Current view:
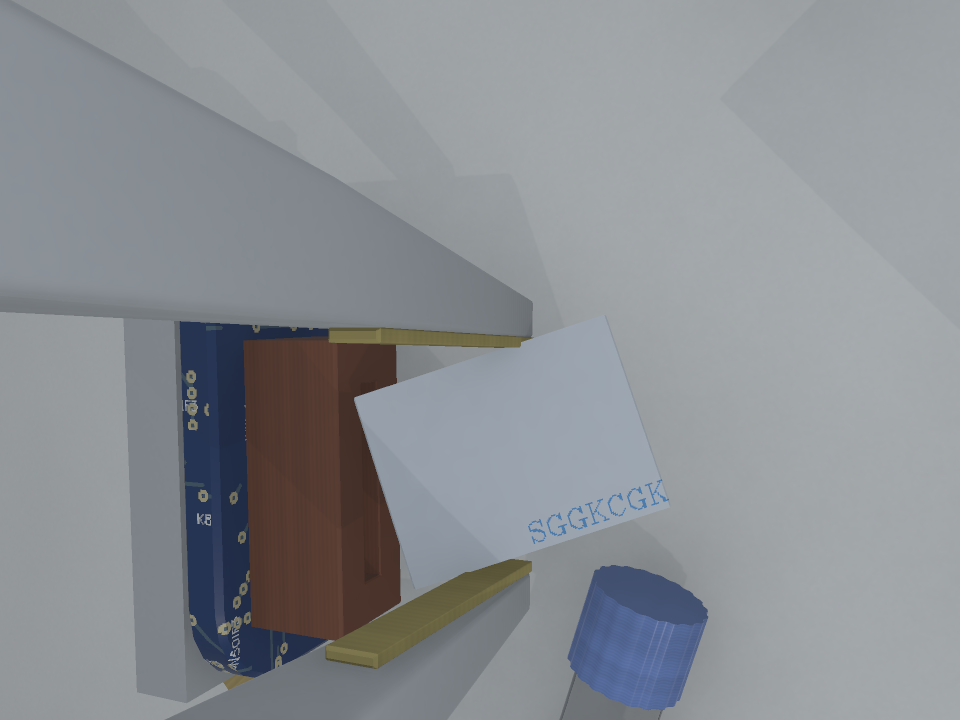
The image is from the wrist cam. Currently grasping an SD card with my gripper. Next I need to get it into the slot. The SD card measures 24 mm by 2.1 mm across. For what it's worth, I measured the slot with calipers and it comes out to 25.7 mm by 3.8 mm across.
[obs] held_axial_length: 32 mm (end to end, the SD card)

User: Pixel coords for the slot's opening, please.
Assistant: (371, 481)
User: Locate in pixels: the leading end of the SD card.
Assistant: (384, 492)
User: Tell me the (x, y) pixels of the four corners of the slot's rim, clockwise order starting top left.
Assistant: (361, 383), (376, 381), (380, 574), (365, 582)
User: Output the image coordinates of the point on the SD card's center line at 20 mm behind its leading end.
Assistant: (542, 440)
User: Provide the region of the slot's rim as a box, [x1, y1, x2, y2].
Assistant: [361, 381, 380, 582]
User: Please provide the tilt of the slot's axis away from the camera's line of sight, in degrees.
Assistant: 59°
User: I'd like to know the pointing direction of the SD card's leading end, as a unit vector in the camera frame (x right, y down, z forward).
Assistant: [-0.95, 0.31, 0.03]
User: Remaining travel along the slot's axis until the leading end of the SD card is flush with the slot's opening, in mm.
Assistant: 5.5 mm
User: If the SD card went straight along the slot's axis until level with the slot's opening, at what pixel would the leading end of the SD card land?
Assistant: (345, 489)
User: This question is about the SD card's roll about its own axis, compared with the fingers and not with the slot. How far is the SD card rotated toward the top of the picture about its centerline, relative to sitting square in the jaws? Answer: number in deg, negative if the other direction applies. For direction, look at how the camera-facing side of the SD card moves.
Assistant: +4
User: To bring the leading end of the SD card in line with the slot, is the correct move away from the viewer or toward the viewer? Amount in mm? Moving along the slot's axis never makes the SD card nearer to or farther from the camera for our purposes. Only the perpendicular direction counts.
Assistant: Away, 5.9 mm
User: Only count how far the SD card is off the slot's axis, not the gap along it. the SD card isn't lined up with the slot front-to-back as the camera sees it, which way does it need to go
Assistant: back, away from the camera
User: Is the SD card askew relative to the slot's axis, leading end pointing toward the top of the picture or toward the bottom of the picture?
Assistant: Down
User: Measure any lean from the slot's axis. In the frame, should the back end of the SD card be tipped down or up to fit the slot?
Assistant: down
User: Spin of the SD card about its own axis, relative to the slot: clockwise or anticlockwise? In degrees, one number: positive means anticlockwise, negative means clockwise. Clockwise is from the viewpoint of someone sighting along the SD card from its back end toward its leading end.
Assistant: -3
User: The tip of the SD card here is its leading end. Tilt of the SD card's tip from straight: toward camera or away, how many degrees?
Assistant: Toward, 19°
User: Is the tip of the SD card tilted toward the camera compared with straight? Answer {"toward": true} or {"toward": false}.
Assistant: {"toward": true}
